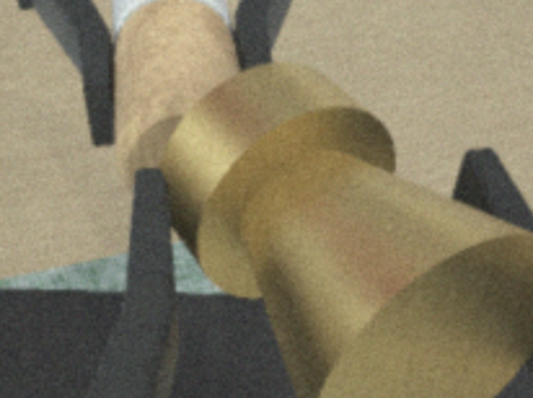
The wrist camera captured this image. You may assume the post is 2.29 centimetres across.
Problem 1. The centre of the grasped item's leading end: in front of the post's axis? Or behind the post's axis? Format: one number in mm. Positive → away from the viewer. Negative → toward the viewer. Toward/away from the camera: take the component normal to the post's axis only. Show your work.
Leading end at (253, 157), post at (188, 164)
Gap along the axis ≈ 6.3 mm
Pushed straight on, it lands at (248, 133)
Its miss has a component of 20.4 px toward the viewer
Scale that way ≈ 5.21 px/mm
Offset = 20.4 / 5.21 = 3.9 mm
So: -3.9
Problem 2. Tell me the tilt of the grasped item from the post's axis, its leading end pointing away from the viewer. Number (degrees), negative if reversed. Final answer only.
-5
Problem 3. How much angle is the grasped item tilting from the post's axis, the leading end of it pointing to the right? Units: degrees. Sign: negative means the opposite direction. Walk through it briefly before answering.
Leading end at (253, 157)
30 mm back along its center line: (377, 288)
If it were straight, that would be at (288, 303)
The difference has a component of 92.8 px to the right
At about 8.32 px/mm, that's 92.8 / 8.32 = 11.2 mm
Its tail end leans asin(11.2 / 30) = 22° that way, so its leading end points to the left
So: -22
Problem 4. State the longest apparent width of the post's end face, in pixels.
121
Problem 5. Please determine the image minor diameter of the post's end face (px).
97
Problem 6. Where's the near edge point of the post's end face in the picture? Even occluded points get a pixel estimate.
(178, 115)
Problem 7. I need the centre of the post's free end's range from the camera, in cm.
13.0 cm
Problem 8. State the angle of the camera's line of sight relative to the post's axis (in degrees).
36
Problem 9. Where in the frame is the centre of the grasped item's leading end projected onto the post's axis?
(191, 189)
